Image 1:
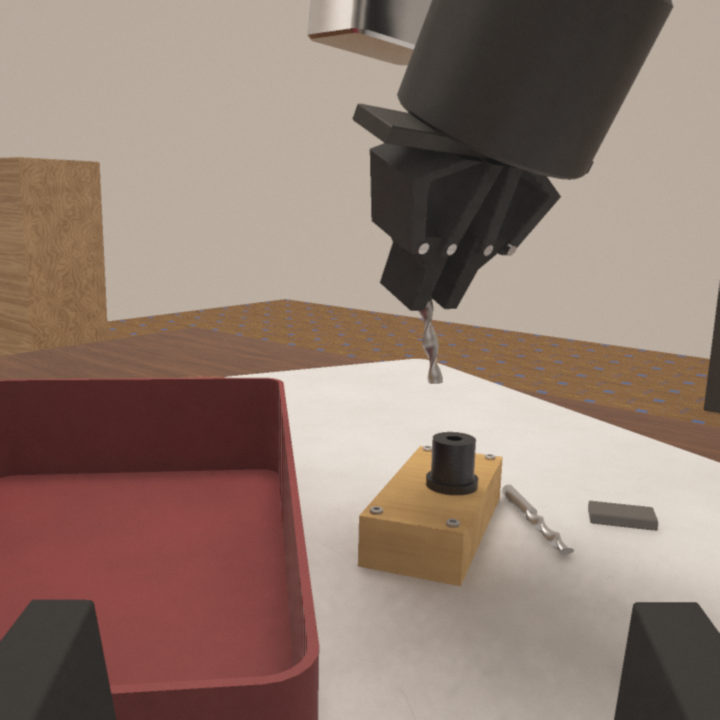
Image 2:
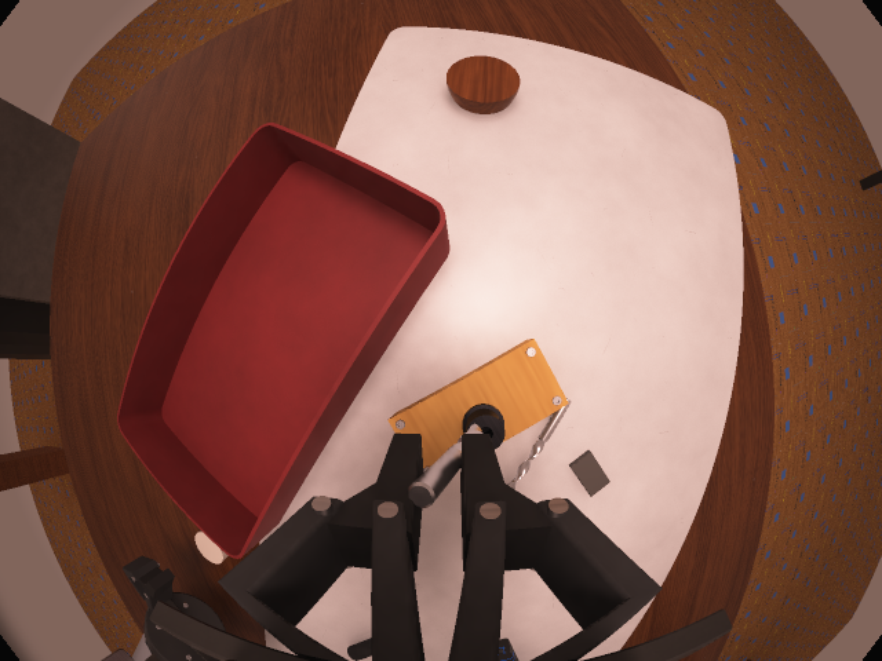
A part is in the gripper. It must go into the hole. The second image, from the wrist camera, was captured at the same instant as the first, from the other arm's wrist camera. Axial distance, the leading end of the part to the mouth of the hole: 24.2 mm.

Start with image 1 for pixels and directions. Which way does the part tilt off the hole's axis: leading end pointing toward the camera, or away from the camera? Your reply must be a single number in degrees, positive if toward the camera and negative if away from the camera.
-10
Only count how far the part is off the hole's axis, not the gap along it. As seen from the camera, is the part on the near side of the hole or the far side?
far
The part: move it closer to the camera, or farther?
Closer
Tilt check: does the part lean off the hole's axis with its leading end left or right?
Right
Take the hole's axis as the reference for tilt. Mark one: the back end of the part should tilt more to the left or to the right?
right
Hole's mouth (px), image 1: [454, 438]
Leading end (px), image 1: [435, 382]
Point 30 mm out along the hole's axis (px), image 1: [457, 371]
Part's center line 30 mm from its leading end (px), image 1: [426, 317]
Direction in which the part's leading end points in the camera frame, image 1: [0.16, 0.92, 0.35]
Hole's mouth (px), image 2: [485, 434]
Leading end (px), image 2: [477, 430]
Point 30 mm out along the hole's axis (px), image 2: [490, 452]
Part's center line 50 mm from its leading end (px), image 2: [442, 471]
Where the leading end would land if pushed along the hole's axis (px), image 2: [475, 418]
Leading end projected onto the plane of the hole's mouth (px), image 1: [433, 436]
